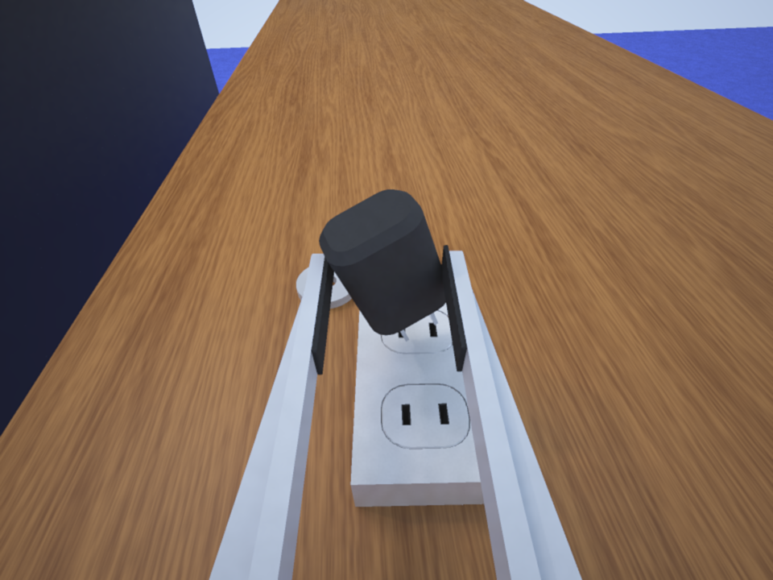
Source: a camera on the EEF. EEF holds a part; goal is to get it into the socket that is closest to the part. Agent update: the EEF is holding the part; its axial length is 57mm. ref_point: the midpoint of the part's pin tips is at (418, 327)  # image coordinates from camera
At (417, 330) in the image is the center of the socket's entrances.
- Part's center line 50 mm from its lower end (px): (374, 236)
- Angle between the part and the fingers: 86.2 degrees
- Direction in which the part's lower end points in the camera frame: [0.32, 0.61, 0.73]
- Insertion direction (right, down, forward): [0.01, 0.73, 0.69]
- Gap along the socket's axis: 6.8 mm
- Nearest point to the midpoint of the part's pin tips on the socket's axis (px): (418, 318)
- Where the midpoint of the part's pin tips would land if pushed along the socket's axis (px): (418, 338)
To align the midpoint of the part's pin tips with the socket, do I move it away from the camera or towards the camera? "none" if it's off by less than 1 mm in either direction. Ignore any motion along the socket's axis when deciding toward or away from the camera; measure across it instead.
Away
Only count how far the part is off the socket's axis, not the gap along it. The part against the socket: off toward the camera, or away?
toward the camera
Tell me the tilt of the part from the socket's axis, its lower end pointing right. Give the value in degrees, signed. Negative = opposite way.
17.1
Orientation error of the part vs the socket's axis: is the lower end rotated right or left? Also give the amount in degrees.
Right, 17.1 degrees
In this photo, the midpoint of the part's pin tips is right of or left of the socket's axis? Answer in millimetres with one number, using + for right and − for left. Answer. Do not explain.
0.5
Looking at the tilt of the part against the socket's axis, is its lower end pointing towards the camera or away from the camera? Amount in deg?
Away, 8.3 degrees
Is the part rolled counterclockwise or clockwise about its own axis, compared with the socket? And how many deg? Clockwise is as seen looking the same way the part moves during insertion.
Counterclockwise, 21.2 degrees
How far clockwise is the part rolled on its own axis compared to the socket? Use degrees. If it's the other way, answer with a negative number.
-21.2
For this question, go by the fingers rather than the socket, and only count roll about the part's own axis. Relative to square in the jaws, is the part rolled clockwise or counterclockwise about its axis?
Counterclockwise
